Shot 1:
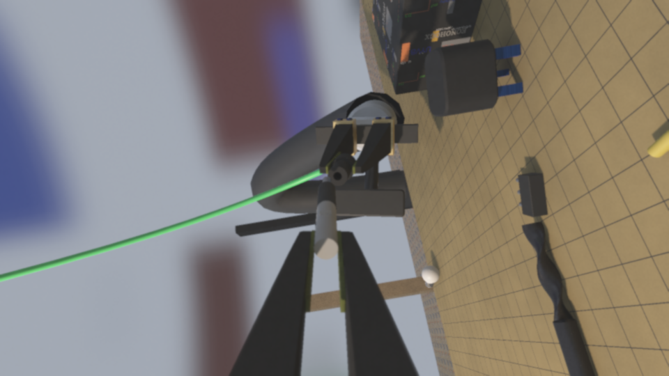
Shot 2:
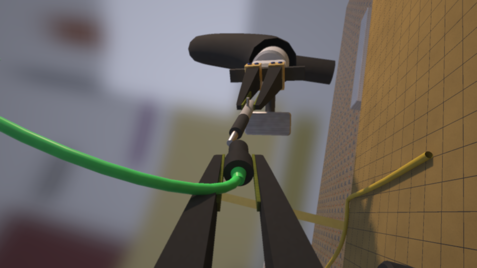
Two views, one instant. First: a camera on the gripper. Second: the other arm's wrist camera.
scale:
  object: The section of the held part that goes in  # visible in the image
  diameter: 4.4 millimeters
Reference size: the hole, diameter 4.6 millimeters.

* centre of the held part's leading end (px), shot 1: [326, 180]
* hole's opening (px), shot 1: [337, 176]
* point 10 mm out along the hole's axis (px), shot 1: [333, 181]
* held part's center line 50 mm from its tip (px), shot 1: [326, 221]
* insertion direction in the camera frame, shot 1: [0.19, -0.30, 0.93]
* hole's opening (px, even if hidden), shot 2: [238, 148]
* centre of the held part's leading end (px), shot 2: [230, 143]
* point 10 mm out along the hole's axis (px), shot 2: [238, 141]
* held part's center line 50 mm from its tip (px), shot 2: [246, 113]
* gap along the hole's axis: 5.4 mm
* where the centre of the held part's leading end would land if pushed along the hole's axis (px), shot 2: [229, 147]
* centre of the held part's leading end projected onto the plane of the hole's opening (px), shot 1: [329, 177]
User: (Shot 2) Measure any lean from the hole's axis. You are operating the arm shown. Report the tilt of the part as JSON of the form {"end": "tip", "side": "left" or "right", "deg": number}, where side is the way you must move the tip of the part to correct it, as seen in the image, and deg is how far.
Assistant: {"end": "tip", "side": "right", "deg": 12}
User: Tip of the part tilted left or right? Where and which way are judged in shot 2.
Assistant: Left
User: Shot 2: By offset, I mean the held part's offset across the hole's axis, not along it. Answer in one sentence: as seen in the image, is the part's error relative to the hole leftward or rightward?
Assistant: Its error is leftward.
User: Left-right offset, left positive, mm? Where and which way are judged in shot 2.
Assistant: 4.6 mm
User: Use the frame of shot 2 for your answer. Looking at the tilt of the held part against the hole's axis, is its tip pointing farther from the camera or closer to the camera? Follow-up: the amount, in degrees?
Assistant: farther, 3°
